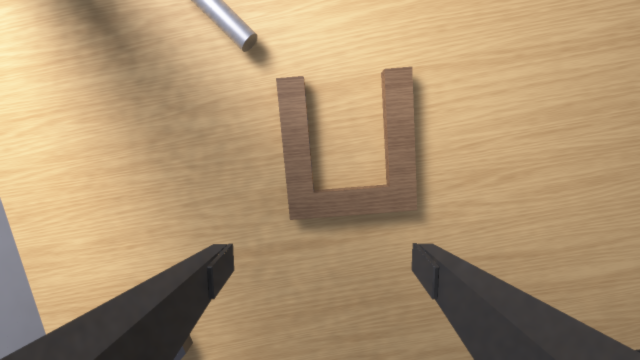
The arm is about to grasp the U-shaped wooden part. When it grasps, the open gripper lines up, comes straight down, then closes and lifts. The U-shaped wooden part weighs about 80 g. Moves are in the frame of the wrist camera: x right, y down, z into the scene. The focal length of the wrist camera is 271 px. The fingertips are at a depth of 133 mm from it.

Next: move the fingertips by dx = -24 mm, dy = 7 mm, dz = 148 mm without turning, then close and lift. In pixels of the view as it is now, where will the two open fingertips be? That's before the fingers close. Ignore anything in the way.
[256, 222] and [340, 222]

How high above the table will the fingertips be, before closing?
8 mm

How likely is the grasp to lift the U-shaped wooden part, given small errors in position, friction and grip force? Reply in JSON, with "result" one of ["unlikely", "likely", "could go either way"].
{"result": "unlikely"}

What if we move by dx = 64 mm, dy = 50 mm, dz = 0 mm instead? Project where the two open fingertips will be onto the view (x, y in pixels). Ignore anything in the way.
[363, 357] and [541, 357]

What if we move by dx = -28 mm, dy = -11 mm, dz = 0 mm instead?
[176, 234] and [353, 234]

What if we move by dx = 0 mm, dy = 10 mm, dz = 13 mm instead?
[241, 267] and [403, 267]

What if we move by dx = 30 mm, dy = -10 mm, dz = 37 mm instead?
[301, 224] and [440, 223]

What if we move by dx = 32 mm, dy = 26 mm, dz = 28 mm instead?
[302, 286] and [449, 286]

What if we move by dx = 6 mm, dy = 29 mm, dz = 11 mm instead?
[251, 305] and [416, 304]

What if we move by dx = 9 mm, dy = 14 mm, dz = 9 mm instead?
[257, 278] and [423, 277]

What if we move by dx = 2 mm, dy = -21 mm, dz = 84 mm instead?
[270, 201] and [378, 200]
